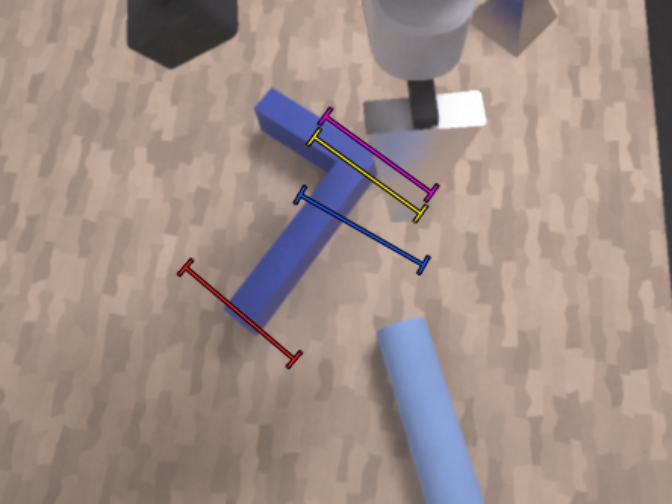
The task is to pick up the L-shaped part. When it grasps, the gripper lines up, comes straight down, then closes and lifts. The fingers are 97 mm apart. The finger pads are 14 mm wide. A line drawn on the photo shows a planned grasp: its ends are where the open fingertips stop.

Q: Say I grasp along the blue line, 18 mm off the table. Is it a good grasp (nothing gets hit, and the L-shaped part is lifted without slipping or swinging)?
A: Yes.
